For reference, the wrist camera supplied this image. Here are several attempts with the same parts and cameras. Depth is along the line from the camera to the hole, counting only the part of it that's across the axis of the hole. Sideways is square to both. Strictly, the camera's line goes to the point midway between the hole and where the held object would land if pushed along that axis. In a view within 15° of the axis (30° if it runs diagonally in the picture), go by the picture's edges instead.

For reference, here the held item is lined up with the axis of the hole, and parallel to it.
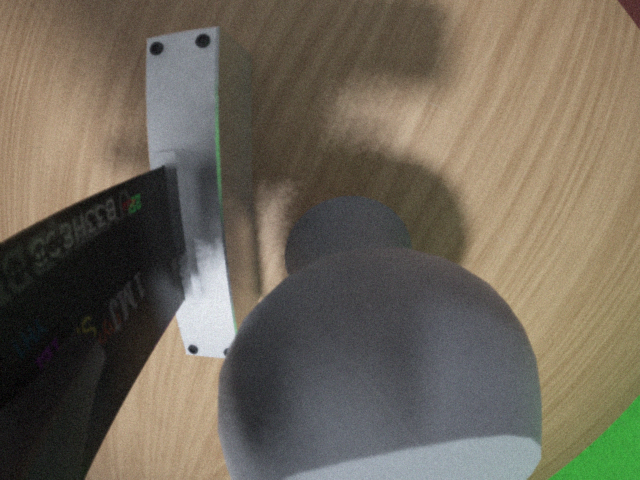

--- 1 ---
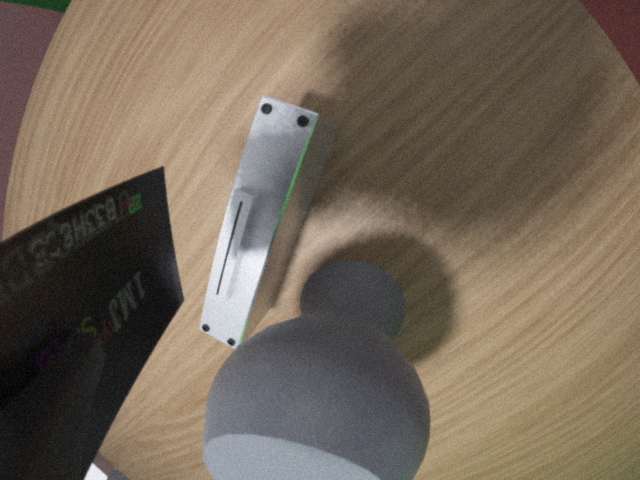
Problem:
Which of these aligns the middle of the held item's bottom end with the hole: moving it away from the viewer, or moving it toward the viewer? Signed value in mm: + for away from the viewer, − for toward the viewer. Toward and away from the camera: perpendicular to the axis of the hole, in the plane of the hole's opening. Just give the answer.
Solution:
+9.1
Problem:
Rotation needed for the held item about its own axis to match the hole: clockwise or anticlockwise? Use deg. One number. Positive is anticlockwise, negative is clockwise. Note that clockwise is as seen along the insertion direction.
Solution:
-19.4
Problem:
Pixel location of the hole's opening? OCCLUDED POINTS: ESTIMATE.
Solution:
(227, 251)
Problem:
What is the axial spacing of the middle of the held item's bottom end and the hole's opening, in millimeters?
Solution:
40.4 mm

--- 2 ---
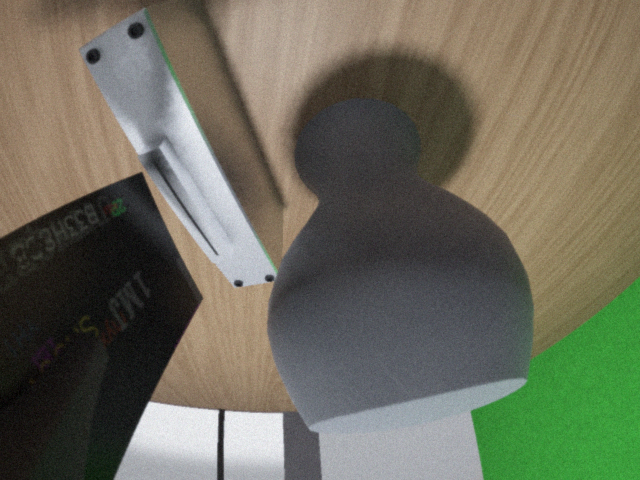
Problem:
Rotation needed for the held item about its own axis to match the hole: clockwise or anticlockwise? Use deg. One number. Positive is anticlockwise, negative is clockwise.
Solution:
-5.1
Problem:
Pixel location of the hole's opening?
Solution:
(188, 214)
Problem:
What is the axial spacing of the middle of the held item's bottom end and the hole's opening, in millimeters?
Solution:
13.5 mm

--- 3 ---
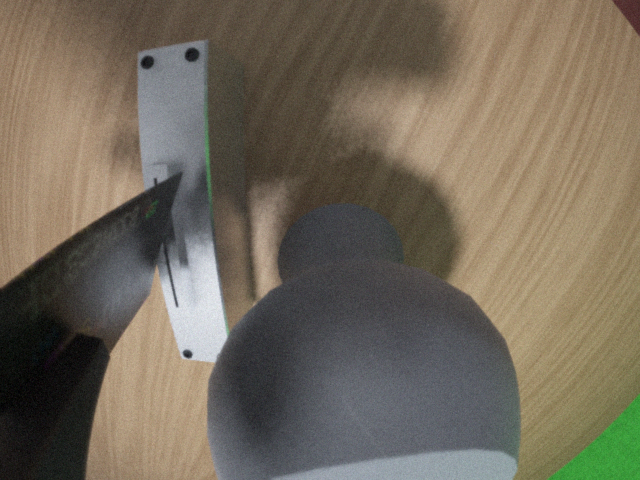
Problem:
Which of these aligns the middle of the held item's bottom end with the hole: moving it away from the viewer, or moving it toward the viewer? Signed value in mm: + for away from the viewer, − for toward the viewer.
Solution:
+2.8
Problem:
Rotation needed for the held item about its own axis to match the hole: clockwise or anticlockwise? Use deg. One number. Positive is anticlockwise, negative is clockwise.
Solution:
+24.8
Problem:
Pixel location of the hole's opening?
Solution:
(165, 248)
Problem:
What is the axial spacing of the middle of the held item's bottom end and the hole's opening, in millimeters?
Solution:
1.2 mm

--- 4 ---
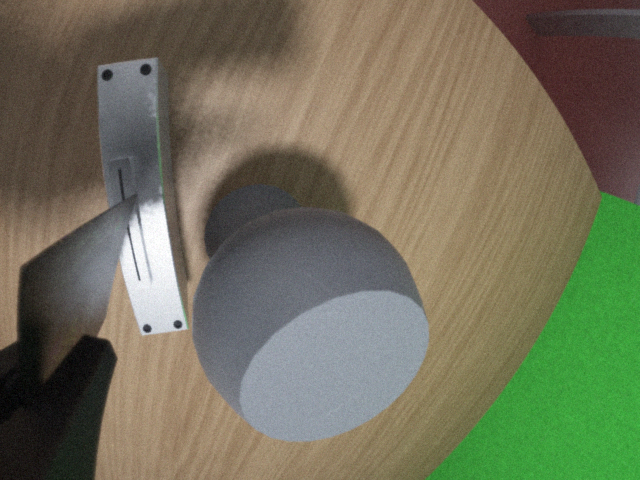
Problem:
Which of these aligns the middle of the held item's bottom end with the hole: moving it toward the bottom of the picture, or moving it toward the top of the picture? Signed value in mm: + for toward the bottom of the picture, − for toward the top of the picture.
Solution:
-4.3
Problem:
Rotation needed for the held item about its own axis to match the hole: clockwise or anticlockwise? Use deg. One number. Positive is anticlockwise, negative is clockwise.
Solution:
+26.8
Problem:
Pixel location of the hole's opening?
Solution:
(128, 228)
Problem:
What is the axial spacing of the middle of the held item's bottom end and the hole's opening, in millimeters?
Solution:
23.7 mm
